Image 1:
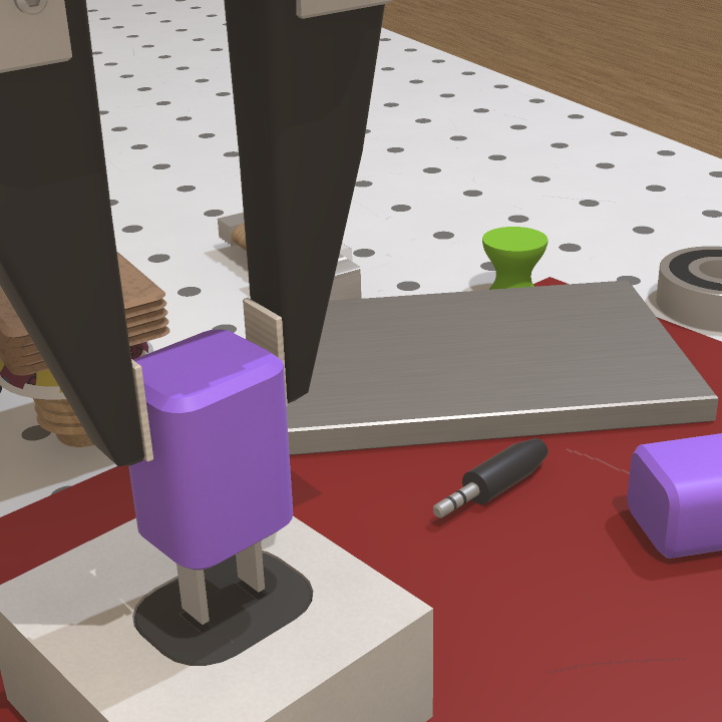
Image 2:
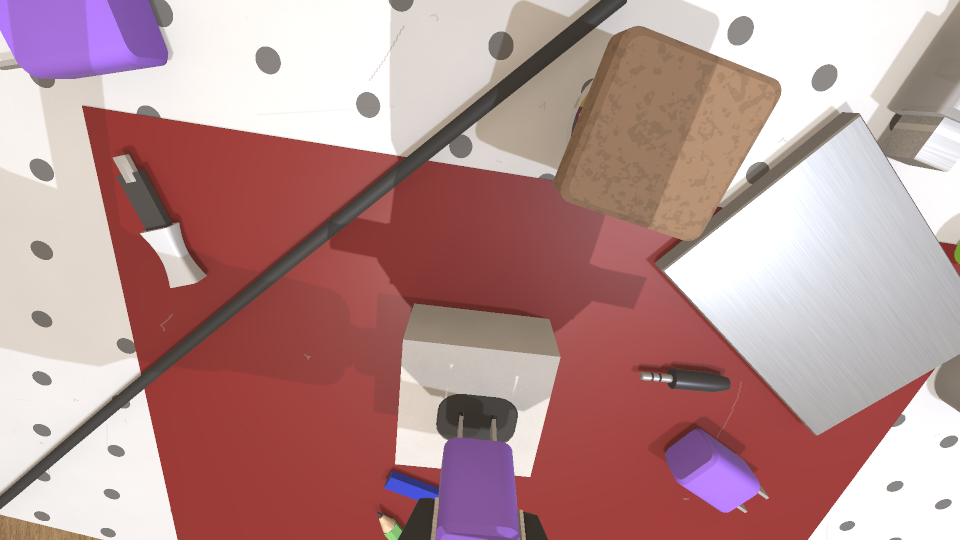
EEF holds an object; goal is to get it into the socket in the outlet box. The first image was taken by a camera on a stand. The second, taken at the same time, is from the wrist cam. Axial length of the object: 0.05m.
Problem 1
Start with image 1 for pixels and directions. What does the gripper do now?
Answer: It's lined up and straight, so guide it straight in.
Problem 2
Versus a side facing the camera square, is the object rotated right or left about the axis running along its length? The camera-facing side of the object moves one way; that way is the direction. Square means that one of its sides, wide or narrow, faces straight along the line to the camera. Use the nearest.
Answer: right
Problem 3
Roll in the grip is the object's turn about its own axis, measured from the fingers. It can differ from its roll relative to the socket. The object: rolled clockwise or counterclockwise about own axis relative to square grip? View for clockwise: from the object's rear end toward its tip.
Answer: counterclockwise
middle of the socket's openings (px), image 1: x=223, y=603
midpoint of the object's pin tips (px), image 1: x=224, y=599
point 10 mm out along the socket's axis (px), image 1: x=219, y=559
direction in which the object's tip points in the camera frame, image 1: [0.02, 0.88, 0.47]
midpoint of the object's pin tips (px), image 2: x=476, y=422
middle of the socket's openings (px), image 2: x=476, y=420
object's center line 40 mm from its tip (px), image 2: x=475, y=521
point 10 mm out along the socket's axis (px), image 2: x=476, y=440
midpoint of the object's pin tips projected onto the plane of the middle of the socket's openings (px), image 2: x=476, y=421
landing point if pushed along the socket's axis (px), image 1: x=224, y=603
